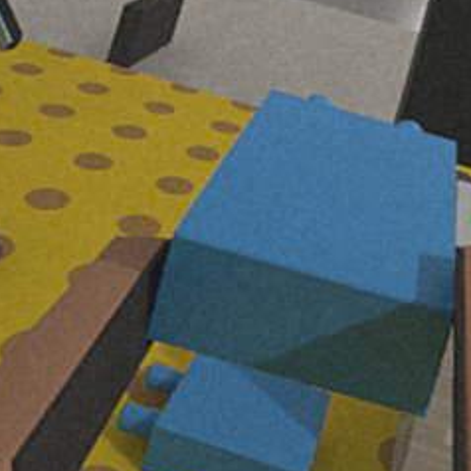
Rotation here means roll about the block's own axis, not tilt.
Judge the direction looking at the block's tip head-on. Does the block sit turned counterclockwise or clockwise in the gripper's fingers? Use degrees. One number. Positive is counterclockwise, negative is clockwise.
14

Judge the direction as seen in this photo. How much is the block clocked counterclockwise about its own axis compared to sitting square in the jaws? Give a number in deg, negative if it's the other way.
-14
